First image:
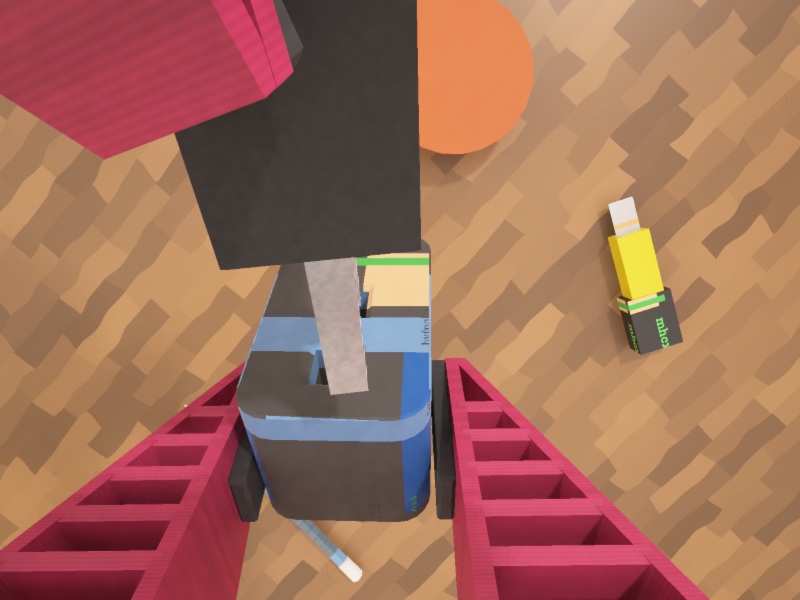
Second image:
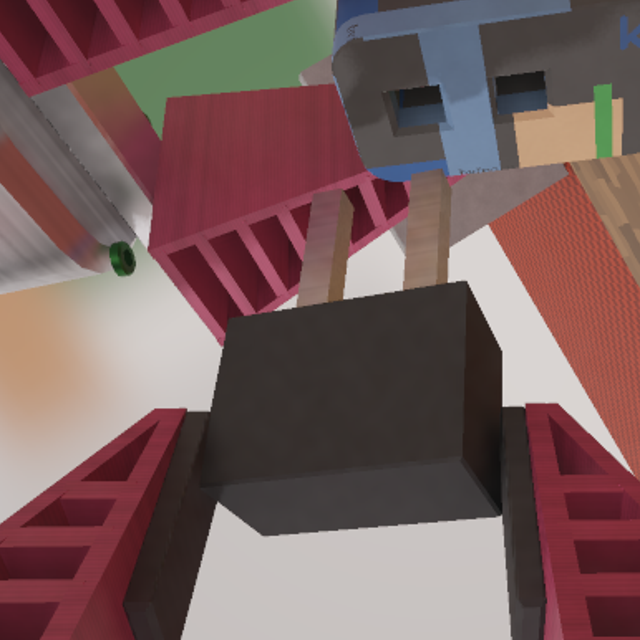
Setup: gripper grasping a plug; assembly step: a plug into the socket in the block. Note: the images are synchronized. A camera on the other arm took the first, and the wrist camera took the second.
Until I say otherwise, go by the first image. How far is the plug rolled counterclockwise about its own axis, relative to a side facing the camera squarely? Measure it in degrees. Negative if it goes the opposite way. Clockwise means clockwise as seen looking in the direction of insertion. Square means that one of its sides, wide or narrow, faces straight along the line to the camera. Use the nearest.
-3.9
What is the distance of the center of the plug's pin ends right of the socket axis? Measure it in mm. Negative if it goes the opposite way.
+0.6
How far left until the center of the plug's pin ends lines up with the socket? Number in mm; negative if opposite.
+0.6
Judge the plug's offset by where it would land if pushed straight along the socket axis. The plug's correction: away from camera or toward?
Away from the camera.
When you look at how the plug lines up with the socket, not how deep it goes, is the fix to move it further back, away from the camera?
Yes
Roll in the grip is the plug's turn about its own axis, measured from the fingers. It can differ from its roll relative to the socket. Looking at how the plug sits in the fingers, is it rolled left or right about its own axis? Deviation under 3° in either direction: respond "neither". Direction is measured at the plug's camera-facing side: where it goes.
right
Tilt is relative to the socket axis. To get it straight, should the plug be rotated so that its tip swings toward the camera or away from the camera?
Toward the camera
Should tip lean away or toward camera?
toward
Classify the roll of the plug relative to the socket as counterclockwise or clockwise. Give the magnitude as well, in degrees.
8.7° counterclockwise
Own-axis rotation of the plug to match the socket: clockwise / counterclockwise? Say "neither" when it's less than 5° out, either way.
clockwise
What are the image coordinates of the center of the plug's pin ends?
[346, 334]
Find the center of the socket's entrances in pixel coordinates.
[340, 329]
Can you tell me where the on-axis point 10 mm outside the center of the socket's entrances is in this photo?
[332, 268]
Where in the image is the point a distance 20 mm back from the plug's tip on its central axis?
[320, 162]
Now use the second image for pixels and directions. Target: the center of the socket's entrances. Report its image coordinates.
[469, 104]
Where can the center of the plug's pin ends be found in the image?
[381, 191]
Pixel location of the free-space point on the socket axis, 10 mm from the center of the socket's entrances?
[471, 167]
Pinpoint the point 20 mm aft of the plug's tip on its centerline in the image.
[367, 338]
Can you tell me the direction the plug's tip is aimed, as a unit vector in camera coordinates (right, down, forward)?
[0.04, -0.83, 0.56]
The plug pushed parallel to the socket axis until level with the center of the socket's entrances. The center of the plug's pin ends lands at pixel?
[384, 133]
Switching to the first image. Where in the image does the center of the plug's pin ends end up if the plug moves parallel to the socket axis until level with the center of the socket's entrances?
[353, 392]
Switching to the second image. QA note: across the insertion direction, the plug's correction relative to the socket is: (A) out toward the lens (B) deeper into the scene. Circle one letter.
A
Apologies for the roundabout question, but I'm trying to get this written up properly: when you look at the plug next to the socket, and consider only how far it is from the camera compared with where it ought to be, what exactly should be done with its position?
Move it closer to the camera
